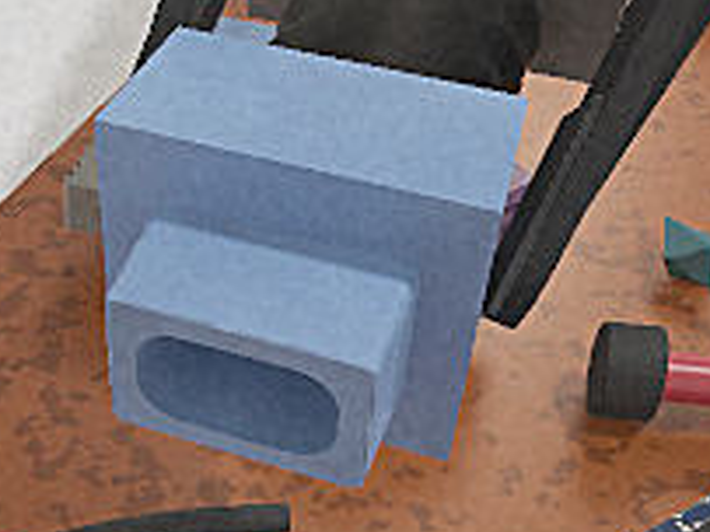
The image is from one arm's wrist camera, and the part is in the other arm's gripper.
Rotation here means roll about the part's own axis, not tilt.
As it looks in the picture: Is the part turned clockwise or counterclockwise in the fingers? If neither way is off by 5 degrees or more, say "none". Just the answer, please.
counterclockwise
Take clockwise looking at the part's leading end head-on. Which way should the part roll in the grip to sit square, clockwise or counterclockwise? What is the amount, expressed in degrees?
clockwise, 15 degrees
